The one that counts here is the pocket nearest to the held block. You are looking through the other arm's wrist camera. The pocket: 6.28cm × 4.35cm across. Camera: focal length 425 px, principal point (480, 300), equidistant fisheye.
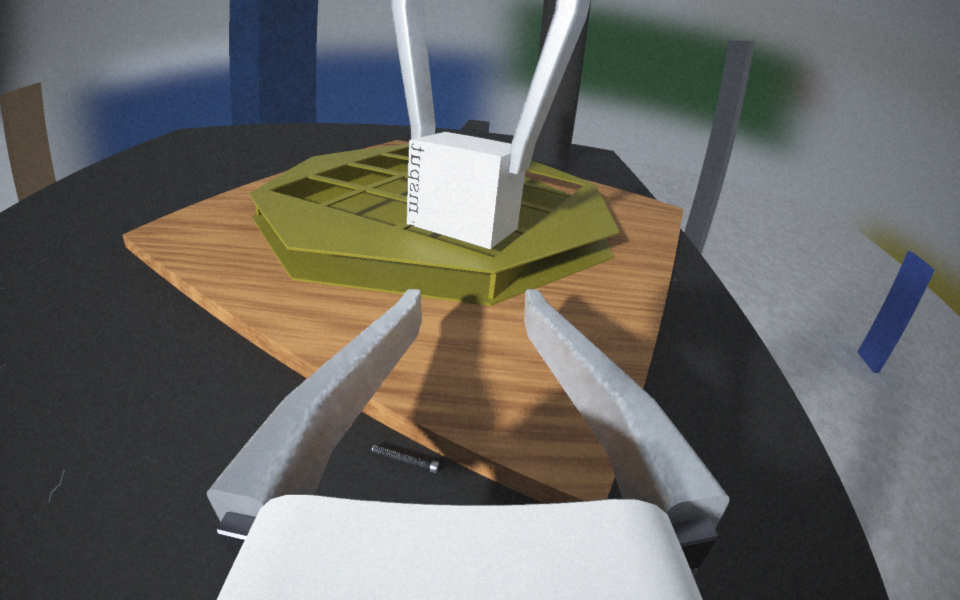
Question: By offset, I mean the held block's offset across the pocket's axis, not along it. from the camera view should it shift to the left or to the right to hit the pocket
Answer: to the right
